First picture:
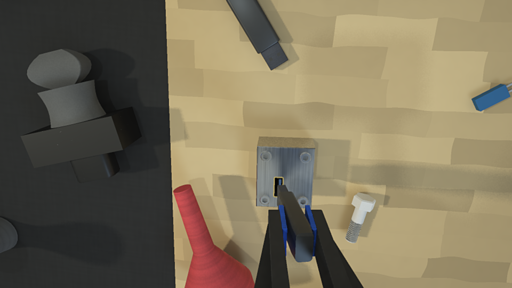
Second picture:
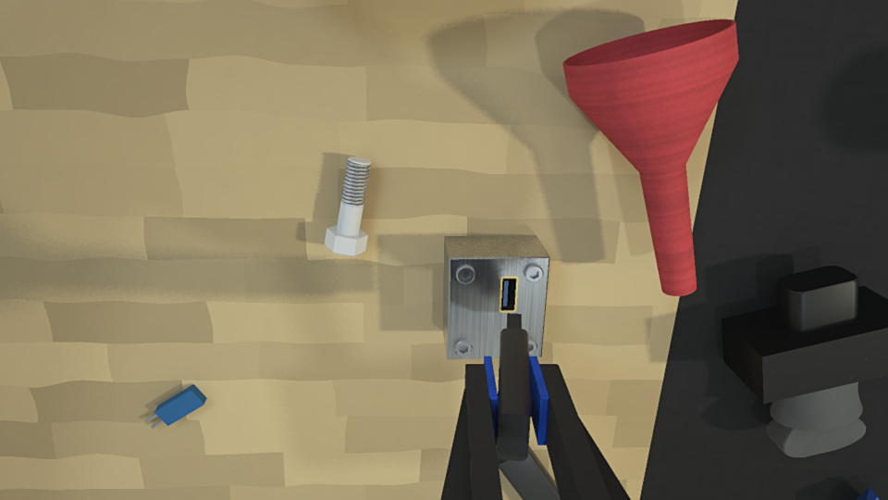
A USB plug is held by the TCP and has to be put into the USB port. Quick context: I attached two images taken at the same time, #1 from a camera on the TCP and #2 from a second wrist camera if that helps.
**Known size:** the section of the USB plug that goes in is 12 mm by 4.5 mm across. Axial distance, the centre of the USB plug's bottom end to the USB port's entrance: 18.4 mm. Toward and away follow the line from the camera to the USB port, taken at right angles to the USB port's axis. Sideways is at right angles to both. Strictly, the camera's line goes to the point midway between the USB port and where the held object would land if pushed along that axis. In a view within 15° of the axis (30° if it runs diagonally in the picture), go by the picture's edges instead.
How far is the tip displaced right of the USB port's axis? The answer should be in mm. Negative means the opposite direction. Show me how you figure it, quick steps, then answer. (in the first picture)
Tip at (281, 194), USB port at (278, 187)
Gap along the axis ≈ 18.4 mm
Pushed straight in, it lands at (281, 181)
Its miss has a component of 2.7 px right
Scale that way ≈ 1.66 px/mm
Offset = 2.7 / 1.66 = 1.6 mm
Answer: 1.6
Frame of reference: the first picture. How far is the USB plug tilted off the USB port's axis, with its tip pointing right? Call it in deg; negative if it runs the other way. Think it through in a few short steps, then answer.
Tip at (281, 194)
50 mm back along its center line: (303, 245)
If it were straight, that would be at (281, 246)
The difference has a component of 21.9 px right
At about 2.43 px/mm, that's 21.9 / 2.43 = 9.0 mm
Its back end leans asin(9.0 / 50) = 10° that way, so its tip points left
Answer: -10
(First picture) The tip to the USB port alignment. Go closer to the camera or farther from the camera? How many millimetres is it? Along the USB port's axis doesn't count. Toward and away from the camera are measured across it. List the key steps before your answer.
The first picture: tip at (281, 194), USB port at (278, 187)
The second picture: tip at (513, 329), USB port at (508, 294)
Let g be the gap along the axis, d the offset away from the first picture's camera, and s the offset to the right in the first picture
s ≈ 1.6 mm
In the first picture it looks 4.2 mm out along the axis: 0.41 g + 0.91 d - 0.01 s = 4.2
In the second picture it looks 10.9 mm out along the axis: 0.46 g - 0.83 d - 0.32 s = 10.9
Solving: g = 18.3 mm, d = -3.6 mm
Answer: 3.6 mm farther
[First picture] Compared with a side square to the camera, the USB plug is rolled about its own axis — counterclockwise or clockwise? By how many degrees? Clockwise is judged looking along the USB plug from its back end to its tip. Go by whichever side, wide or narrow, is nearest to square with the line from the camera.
23° clockwise
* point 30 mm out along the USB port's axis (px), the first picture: (278, 210)
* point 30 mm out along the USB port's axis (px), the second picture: (526, 337)
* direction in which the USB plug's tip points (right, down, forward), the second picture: [0.11, -0.37, 0.92]
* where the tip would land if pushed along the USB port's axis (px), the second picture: (503, 304)
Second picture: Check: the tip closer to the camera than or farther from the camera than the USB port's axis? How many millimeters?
2.8 mm farther
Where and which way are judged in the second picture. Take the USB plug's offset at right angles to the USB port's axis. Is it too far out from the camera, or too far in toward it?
Too far out from the camera, 2.8 mm.
